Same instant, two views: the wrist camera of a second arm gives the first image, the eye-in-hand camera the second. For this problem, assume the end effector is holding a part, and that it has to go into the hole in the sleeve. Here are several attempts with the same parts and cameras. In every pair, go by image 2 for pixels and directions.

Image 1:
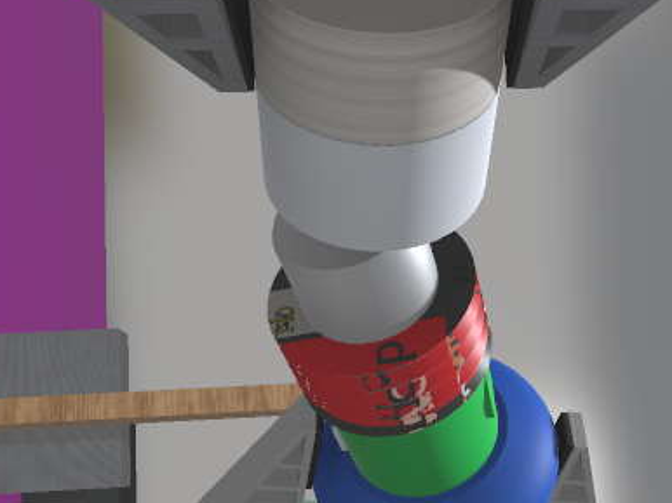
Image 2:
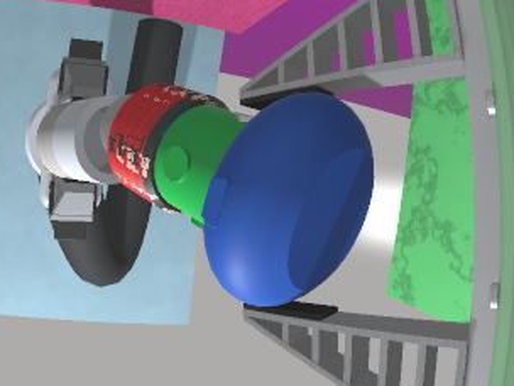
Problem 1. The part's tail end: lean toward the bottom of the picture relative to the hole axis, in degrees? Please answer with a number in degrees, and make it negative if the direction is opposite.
15

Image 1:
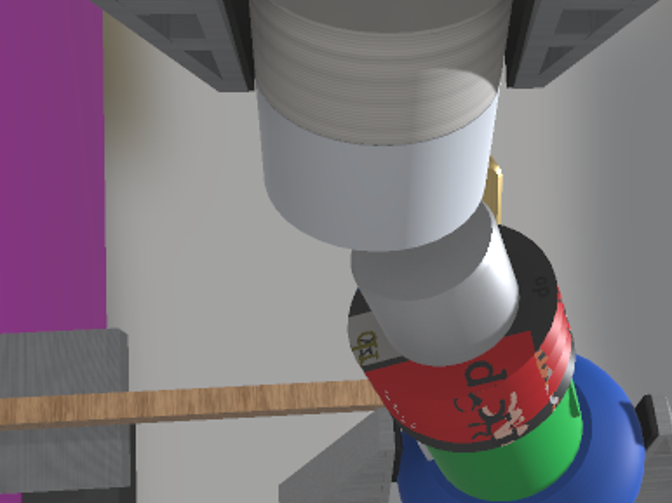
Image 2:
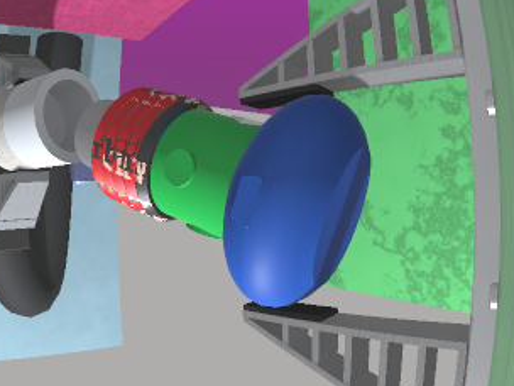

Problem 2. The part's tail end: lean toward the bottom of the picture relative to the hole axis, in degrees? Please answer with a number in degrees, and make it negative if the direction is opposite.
18

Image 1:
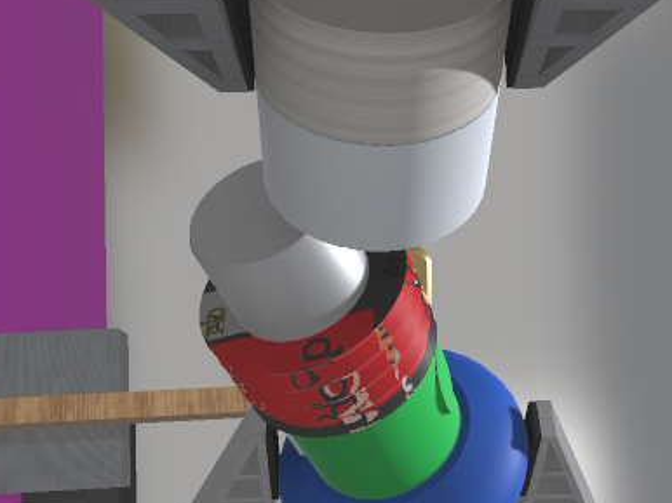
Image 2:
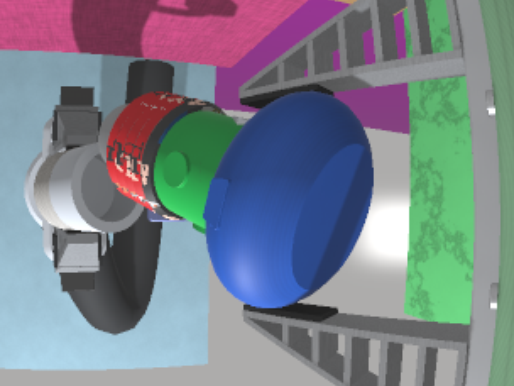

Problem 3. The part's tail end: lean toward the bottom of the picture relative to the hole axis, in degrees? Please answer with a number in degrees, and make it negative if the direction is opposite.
19

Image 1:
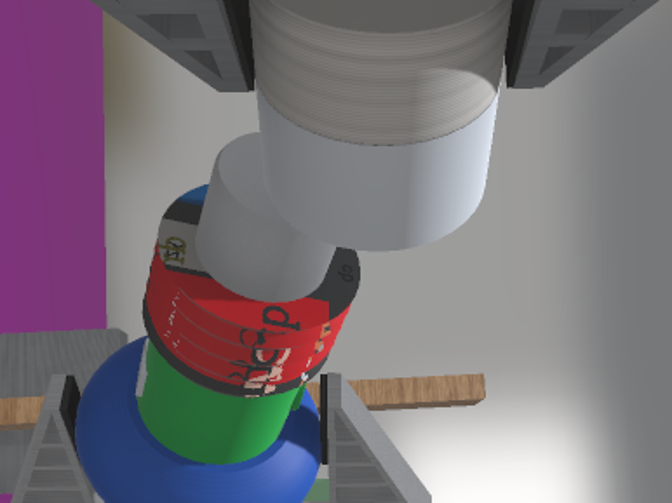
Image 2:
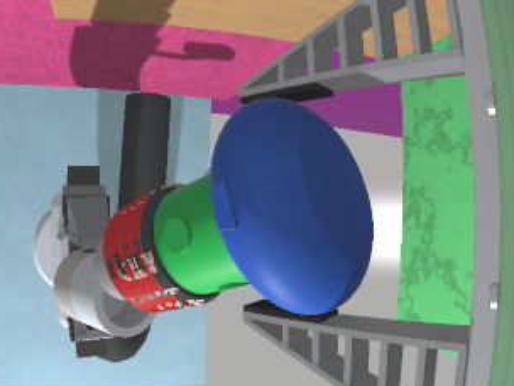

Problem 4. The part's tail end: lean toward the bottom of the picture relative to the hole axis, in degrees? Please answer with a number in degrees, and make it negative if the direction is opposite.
-16

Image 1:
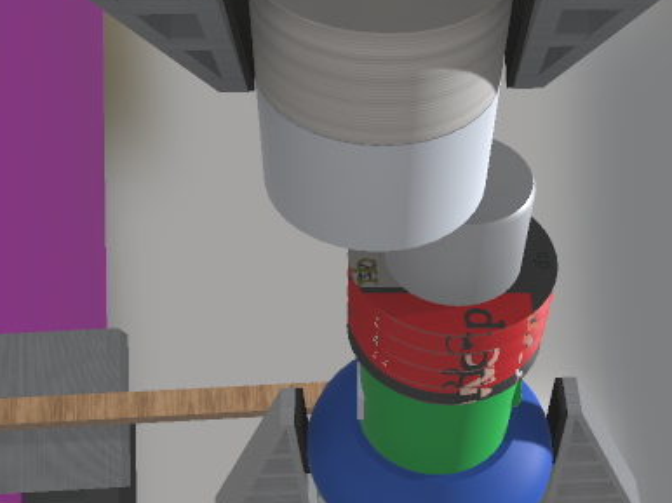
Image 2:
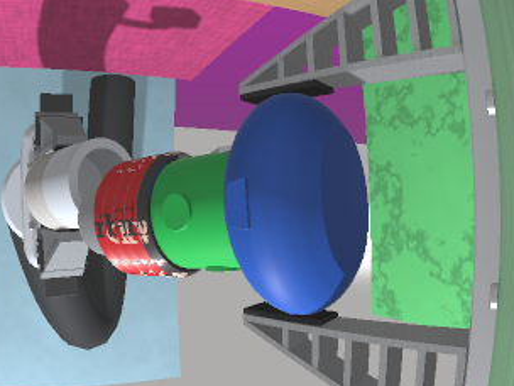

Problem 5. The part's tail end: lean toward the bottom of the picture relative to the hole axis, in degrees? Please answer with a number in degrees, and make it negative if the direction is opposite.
0
